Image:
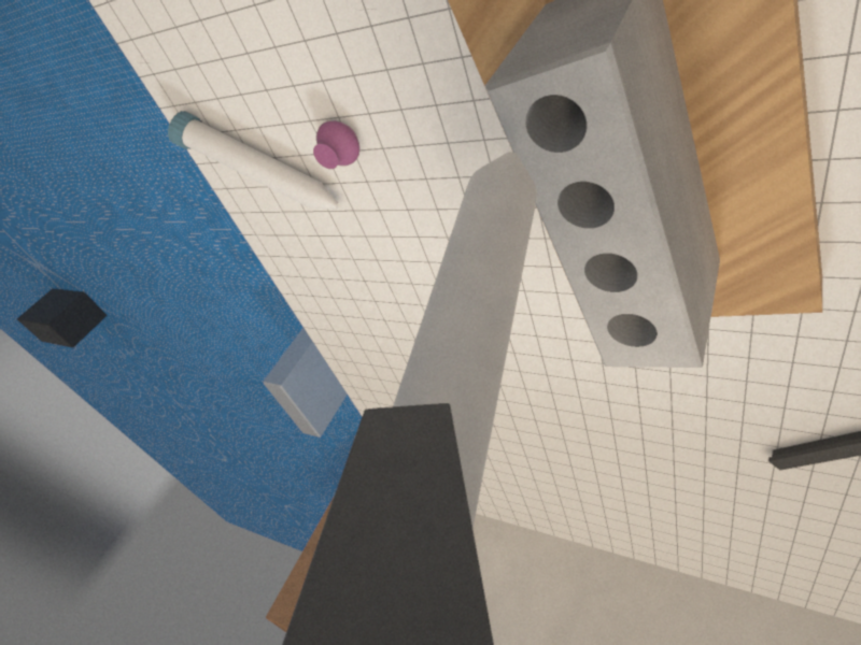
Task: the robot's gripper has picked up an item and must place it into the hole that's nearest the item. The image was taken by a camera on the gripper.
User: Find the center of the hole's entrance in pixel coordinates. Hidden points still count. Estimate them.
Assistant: (555, 124)

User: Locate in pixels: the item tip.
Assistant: (510, 159)

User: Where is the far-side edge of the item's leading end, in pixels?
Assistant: (507, 165)

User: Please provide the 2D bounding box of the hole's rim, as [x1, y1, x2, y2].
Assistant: [525, 94, 586, 152]

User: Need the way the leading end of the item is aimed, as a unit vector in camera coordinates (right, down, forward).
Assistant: [0.24, -0.73, 0.64]

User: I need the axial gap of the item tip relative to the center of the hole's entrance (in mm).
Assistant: 25.9

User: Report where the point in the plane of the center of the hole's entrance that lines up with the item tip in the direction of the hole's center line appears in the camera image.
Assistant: (539, 110)

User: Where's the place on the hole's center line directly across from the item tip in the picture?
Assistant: (528, 174)

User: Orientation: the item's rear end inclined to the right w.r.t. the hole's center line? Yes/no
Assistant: Yes

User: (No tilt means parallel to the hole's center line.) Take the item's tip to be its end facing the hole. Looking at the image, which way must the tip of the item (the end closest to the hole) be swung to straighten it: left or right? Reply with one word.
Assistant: right

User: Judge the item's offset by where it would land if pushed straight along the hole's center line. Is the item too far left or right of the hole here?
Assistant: left

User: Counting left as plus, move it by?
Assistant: -6.1 mm

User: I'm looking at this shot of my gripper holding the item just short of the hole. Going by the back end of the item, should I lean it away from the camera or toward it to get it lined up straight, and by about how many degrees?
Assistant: Away from the camera, 5.1°

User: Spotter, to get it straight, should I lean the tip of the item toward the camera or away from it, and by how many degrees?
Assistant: Toward the camera, 5.1°

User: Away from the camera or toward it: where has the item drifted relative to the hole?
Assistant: Toward it

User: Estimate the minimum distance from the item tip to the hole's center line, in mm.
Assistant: 6.3
